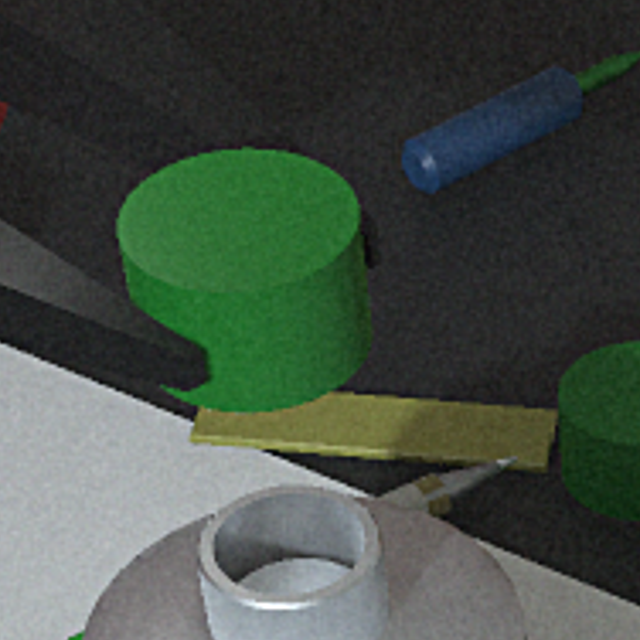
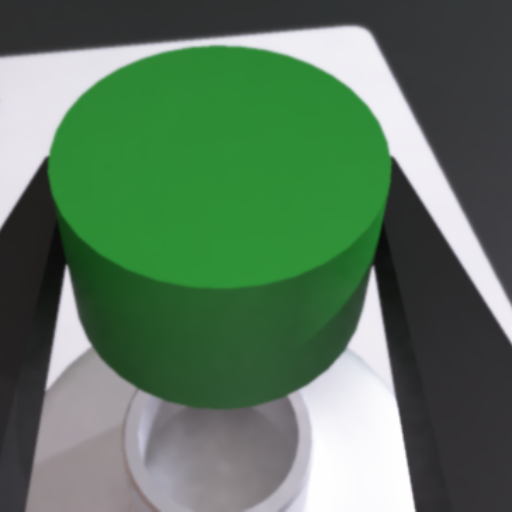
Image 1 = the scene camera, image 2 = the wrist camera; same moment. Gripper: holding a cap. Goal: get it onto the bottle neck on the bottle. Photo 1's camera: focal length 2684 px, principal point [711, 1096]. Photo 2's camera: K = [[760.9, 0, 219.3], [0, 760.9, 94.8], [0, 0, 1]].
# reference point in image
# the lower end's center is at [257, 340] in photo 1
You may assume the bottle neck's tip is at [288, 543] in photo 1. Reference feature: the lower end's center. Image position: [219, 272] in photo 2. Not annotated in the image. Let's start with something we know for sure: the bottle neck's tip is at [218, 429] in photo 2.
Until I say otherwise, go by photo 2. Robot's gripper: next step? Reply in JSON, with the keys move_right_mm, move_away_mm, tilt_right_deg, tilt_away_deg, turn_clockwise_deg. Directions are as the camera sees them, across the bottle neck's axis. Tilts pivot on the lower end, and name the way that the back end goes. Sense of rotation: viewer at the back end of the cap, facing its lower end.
{"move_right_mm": -0.1, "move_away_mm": -0.1, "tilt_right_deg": 0, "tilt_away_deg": 0, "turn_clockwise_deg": 0}
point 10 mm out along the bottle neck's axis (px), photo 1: [281, 493]
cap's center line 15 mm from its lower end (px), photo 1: [243, 252]
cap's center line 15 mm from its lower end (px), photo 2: [219, 183]
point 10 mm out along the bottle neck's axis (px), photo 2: [218, 395]
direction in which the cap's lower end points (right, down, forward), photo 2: [0.00, 0.76, 0.65]
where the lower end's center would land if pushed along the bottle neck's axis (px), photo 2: [219, 429]
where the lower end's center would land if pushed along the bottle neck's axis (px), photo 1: [288, 543]
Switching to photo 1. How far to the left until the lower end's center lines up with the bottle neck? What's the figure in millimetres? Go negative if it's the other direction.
0
